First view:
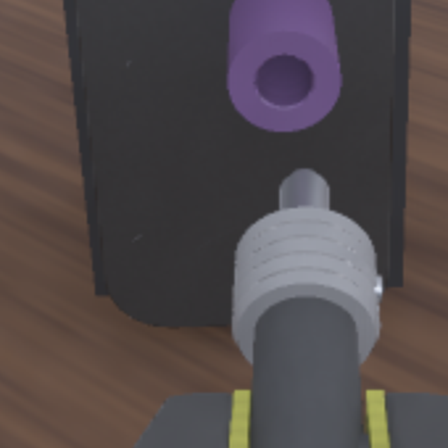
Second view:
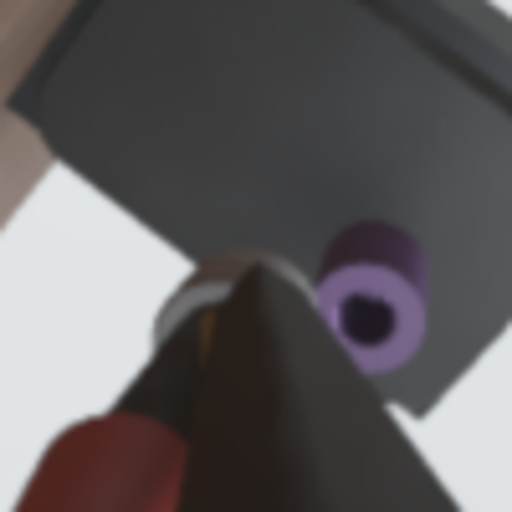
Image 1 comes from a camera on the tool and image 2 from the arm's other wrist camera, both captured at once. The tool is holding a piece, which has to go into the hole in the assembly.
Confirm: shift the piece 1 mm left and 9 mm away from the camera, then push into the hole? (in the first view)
No. That move goes the wrong way. Swing the piece's rear end 2.2 deg right and 5.2 deg toward the camera, pivoting on its leading end. Shift the piece 1 mm left and 9 mm toward the camera. Then slide it straight in.
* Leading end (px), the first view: (304, 179)
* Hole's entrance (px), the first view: (284, 82)
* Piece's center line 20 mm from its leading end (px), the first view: (305, 319)
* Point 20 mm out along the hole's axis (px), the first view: (290, 193)
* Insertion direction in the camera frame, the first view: [0.00, -0.51, 0.86]
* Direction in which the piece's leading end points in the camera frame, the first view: [0.03, -0.59, 0.81]
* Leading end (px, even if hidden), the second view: (272, 280)
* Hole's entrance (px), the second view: (366, 319)
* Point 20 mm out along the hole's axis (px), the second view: (351, 410)
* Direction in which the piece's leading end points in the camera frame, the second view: [0.28, -0.15, 0.95]
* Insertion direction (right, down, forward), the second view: [0.23, -0.23, 0.95]
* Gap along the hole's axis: 3 mm
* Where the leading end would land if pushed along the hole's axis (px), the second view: (276, 271)
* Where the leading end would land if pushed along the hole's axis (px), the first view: (303, 166)
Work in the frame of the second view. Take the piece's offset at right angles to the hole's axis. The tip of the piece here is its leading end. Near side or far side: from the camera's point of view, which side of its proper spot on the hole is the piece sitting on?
Near side
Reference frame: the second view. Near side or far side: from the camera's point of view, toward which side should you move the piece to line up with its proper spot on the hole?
Far side
